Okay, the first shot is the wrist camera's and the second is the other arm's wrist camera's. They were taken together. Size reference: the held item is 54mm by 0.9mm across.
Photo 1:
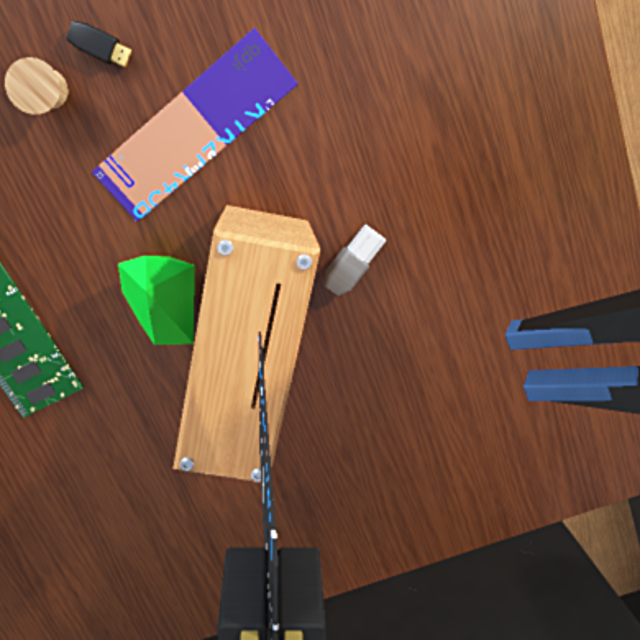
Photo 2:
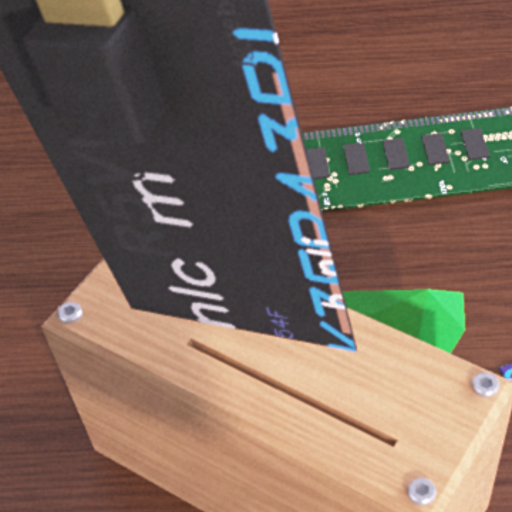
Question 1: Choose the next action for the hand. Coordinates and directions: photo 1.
Swing the held item's back end 3.0° left and 7.8° toward the camera, pivoting on its tip. Roll it 11.1° clockwise, as seen from its back end. Move the held item 2 mm right and 11 mm toward the camera. Then slide it straight in.
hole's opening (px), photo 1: [265, 348]
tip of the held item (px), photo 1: [260, 394]
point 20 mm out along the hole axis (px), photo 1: [265, 371]
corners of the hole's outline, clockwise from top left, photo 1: [276, 283], [281, 284], [255, 408], [250, 407]
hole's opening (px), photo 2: [287, 390]
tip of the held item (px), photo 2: [239, 328]
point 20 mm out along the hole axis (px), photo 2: [282, 338]
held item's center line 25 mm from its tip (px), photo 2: [208, 254]
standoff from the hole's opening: 16 mm
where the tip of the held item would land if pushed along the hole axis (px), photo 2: [246, 370]
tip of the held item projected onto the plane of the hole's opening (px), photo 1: [260, 373]
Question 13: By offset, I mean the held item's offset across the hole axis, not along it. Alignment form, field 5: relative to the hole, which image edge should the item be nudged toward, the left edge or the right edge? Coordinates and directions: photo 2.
Right edge
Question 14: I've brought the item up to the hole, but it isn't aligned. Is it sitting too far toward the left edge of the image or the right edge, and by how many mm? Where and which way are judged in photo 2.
The left edge, 9 mm
